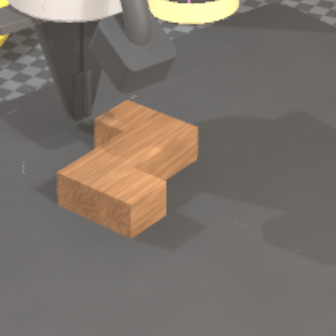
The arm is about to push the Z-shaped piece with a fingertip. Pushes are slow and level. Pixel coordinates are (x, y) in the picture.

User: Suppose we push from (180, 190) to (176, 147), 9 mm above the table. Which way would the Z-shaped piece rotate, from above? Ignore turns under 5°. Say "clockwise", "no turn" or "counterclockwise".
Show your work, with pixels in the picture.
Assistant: In the picture, it goes mostly up.
The center of mass is at (129, 165).
The push's line passes right of the center of mass.
Pushing up, right of the center of mass, turns it counterclockwise.
Answer: counterclockwise
